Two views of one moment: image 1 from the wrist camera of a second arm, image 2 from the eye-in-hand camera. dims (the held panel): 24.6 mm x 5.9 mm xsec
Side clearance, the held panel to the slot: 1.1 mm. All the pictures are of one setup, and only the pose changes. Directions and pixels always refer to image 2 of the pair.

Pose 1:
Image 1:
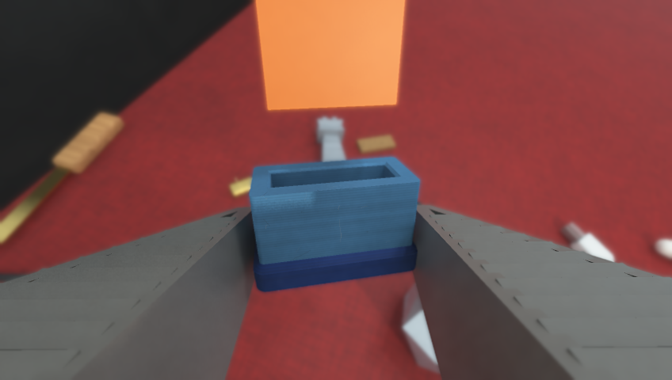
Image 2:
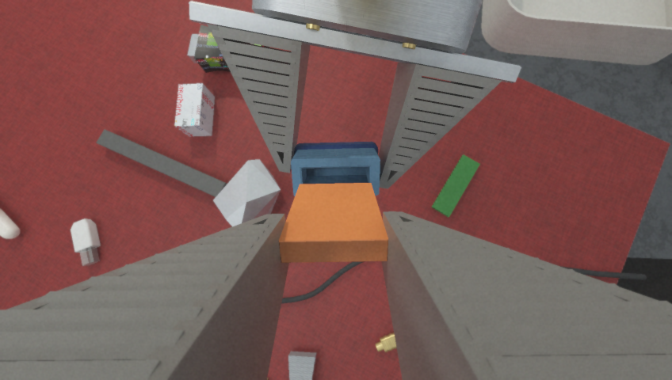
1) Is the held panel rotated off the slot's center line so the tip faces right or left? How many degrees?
0°

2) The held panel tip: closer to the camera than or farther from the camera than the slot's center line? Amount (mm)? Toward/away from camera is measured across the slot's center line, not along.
0 mm

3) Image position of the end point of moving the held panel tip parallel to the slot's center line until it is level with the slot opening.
(335, 177)

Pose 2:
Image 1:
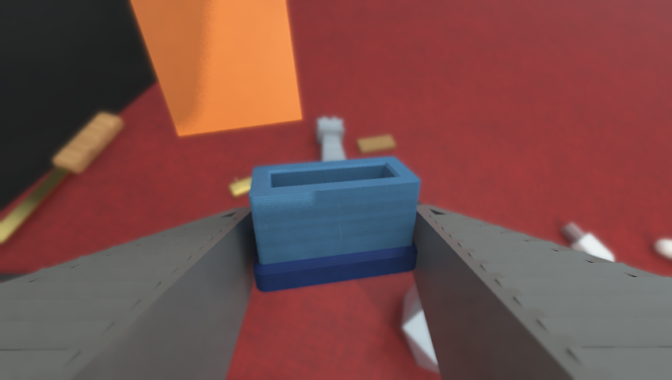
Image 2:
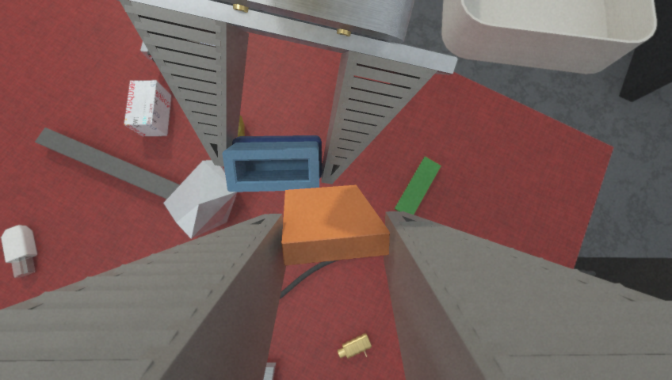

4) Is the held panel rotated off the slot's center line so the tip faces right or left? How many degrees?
left, 4°

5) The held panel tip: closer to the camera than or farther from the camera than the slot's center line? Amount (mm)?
farther, 2 mm

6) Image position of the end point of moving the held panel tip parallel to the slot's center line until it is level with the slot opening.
(321, 185)
